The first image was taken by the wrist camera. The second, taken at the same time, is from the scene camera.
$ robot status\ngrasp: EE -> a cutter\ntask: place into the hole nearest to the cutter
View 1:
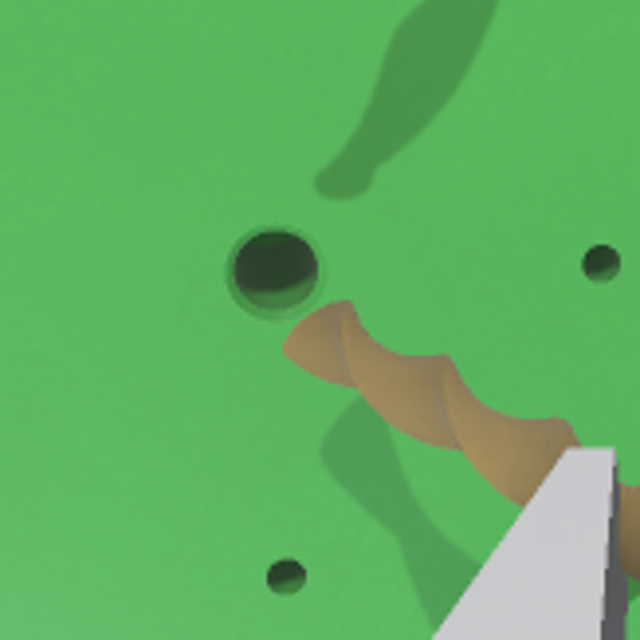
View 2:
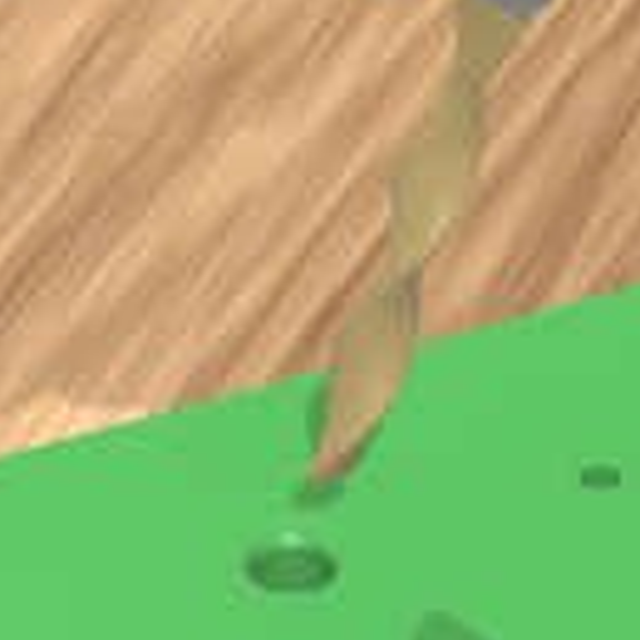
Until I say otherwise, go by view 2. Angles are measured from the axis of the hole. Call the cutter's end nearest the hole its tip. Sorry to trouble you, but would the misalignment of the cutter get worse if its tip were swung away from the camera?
No
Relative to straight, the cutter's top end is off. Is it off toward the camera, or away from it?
away
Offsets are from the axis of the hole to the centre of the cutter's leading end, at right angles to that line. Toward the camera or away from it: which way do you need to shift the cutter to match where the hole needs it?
Away
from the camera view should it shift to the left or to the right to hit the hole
to the left
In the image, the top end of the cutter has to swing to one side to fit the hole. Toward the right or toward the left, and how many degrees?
Toward the left, 19°
